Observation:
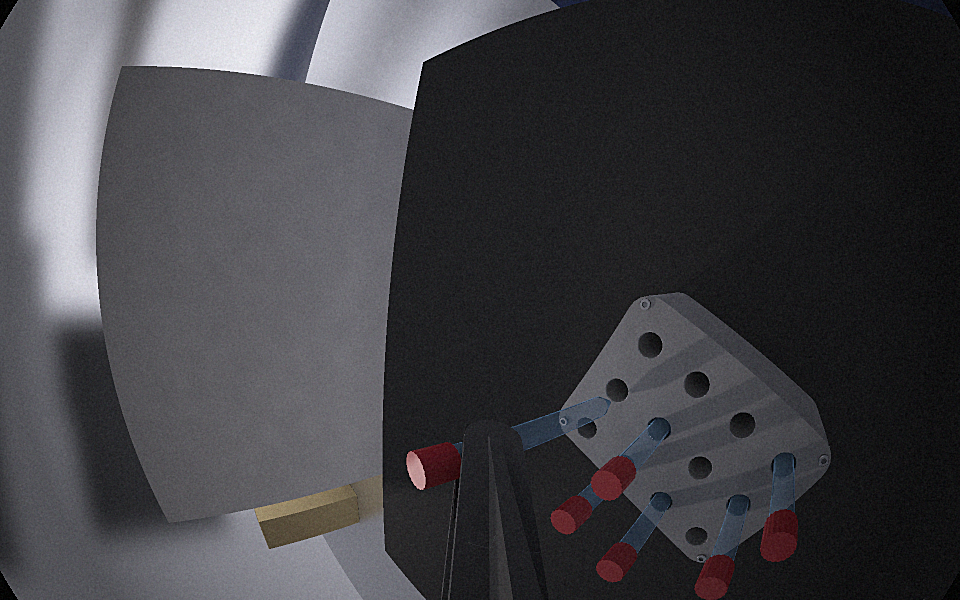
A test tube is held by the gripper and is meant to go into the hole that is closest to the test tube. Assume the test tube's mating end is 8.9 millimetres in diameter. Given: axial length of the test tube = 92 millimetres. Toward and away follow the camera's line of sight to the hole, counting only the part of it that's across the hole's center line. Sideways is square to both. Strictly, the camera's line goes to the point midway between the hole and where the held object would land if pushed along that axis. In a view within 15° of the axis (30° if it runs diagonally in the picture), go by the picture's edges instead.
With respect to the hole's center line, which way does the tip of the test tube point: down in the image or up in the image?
Down
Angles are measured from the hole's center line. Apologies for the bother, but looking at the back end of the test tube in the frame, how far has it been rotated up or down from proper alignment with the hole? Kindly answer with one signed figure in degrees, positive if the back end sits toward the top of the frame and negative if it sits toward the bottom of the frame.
+5.4°
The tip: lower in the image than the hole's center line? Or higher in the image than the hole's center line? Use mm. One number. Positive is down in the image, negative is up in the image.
2.4
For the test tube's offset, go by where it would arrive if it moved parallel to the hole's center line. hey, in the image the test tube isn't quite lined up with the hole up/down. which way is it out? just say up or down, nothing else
down
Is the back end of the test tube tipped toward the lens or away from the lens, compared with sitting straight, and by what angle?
Away from the lens, 3.3°
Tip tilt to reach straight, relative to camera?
3.3° away from the camera.
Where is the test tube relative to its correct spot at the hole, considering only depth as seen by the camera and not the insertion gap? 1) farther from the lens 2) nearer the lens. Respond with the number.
1
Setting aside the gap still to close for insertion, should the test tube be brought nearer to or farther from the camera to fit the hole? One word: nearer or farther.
nearer
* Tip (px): (608,402)
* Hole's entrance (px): (616,390)
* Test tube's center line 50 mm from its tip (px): (528,434)
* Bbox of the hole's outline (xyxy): [606, 378, 627, 402]
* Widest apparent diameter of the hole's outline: 24 px
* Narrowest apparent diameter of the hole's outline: 21 px
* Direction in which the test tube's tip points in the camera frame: [0.80, -0.01, 0.61]
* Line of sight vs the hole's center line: 28.9°
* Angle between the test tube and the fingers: 53.6°
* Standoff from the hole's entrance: 5.4 mm
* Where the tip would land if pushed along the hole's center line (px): (613,398)
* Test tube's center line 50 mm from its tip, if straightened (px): (540,444)
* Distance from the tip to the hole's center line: 4.3 mm
